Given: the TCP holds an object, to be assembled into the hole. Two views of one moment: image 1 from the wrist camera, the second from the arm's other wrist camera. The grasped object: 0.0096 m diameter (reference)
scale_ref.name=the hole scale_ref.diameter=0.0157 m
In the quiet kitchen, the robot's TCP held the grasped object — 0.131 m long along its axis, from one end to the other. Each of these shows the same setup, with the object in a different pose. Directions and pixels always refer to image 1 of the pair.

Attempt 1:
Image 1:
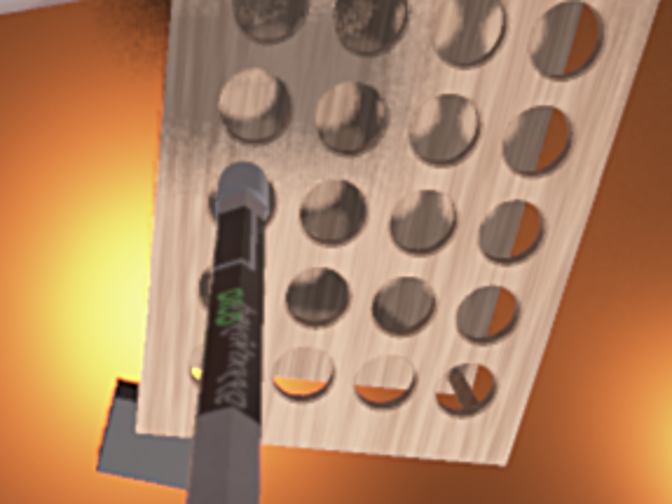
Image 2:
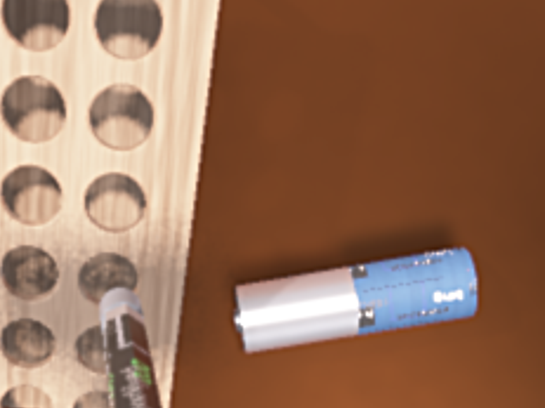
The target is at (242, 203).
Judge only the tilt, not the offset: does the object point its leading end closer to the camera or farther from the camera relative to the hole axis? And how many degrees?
Closer, 7 deg
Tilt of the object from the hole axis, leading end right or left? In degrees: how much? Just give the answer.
Right, 5 deg
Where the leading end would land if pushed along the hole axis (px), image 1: (237, 142)
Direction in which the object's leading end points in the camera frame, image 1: [0.04, -0.62, 0.78]

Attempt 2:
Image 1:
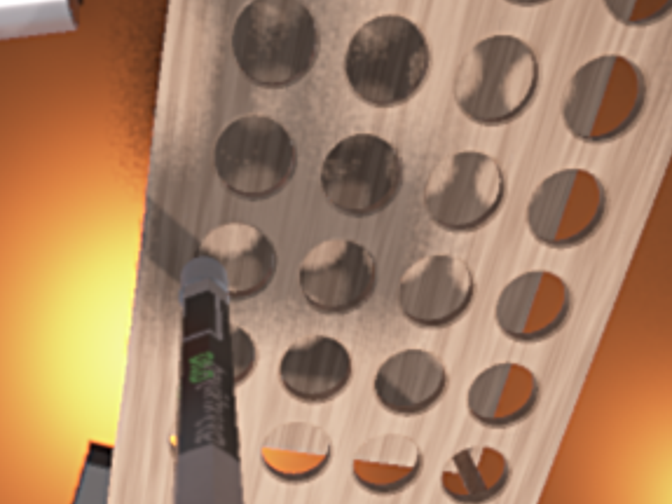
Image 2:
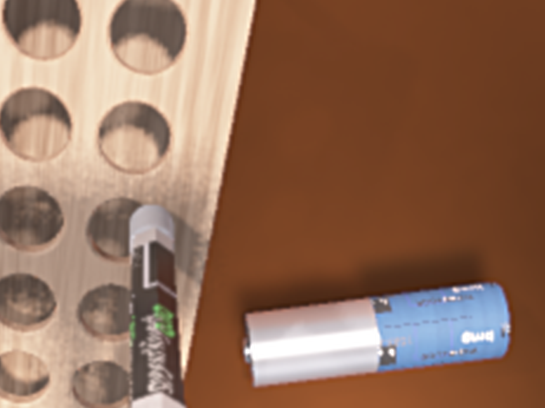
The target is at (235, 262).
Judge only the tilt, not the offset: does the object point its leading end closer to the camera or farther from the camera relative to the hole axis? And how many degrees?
0 deg
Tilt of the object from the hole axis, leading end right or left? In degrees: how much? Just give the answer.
0 deg
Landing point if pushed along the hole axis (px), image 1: (203, 275)
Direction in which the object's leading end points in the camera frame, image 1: [-0.03, -0.47, 0.88]

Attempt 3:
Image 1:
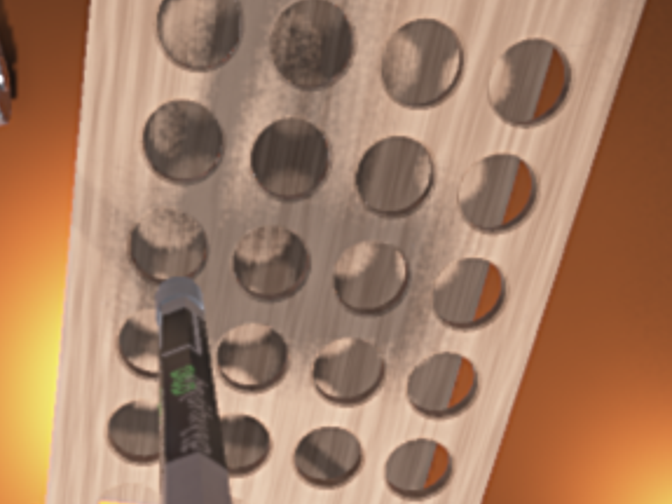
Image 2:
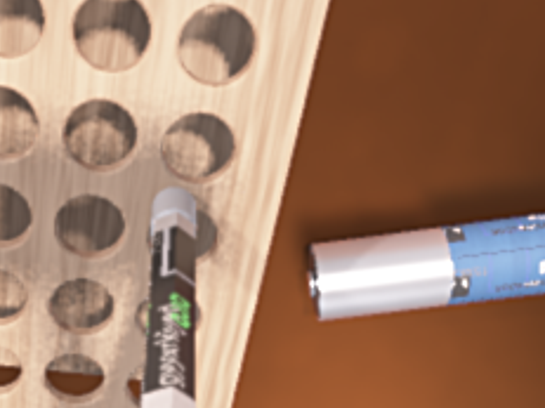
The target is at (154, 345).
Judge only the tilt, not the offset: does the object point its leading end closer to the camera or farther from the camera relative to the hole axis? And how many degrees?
0 deg
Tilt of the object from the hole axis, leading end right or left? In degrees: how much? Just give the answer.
Left, 3 deg
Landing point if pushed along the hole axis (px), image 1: (179, 293)
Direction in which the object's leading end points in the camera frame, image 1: [-0.07, -0.44, 0.90]
